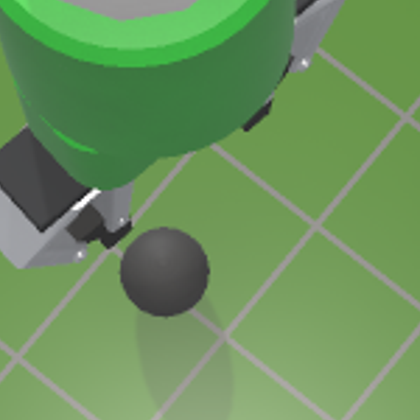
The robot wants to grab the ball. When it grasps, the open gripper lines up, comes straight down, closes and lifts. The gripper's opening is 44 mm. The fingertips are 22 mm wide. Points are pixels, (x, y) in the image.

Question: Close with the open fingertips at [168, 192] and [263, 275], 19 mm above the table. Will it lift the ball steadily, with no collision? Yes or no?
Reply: No
